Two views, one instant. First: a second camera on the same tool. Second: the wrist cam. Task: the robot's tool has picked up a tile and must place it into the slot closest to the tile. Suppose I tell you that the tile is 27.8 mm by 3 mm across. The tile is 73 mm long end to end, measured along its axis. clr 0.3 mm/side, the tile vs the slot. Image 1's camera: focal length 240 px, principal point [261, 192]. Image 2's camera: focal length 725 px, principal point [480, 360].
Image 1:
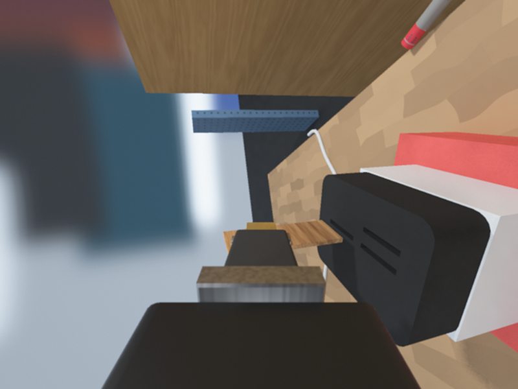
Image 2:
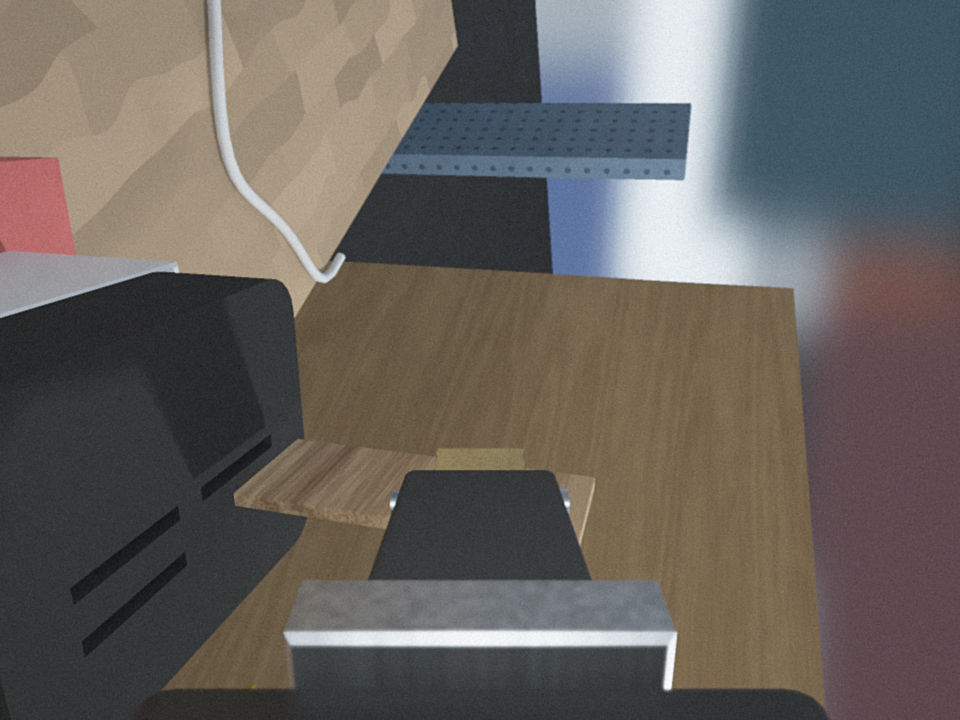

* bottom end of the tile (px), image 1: [331, 230]
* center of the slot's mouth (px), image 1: [340, 229]
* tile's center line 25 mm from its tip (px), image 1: [298, 234]
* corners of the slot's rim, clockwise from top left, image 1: [330, 218], [353, 236], [352, 241], [330, 222]
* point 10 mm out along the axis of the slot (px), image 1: [328, 230]
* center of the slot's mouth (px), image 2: [239, 465]
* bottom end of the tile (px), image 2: [267, 469]
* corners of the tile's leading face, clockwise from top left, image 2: [232, 493], [297, 438], [297, 449], [234, 505]
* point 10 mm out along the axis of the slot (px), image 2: [277, 470]
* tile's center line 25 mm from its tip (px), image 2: [368, 484]
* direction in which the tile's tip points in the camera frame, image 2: [-0.97, -0.09, 0.24]
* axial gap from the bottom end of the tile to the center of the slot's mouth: 0.7 cm
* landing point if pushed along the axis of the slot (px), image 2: [239, 465]
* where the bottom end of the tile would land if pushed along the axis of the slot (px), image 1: [340, 228]
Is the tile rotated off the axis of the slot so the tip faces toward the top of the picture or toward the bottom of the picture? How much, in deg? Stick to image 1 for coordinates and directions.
0°
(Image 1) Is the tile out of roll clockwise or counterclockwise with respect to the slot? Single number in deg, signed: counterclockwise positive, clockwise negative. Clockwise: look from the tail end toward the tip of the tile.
0
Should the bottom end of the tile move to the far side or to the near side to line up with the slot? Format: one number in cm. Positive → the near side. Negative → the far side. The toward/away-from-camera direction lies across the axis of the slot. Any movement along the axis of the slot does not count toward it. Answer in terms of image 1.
0.0
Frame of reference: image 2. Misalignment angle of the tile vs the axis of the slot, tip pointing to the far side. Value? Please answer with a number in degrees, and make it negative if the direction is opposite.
0
